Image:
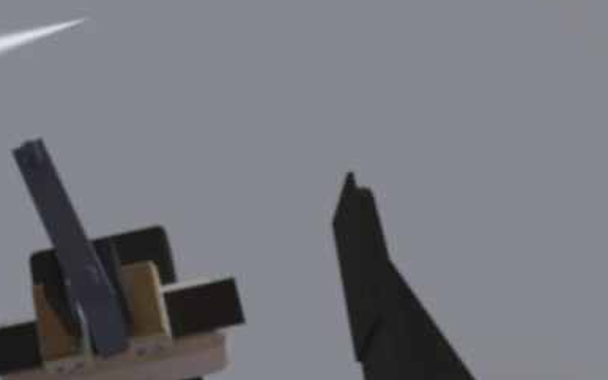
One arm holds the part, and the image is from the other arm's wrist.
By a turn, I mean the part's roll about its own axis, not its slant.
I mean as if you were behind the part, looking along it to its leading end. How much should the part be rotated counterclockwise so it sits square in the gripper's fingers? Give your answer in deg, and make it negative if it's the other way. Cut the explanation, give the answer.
+13

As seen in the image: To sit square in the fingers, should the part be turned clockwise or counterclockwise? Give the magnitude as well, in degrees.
Clockwise, 13 degrees

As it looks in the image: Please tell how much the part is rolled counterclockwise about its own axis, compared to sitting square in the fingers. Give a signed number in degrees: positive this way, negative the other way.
+13

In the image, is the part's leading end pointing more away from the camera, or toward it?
Toward

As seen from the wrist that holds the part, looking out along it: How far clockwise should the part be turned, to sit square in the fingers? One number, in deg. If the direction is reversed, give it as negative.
-13
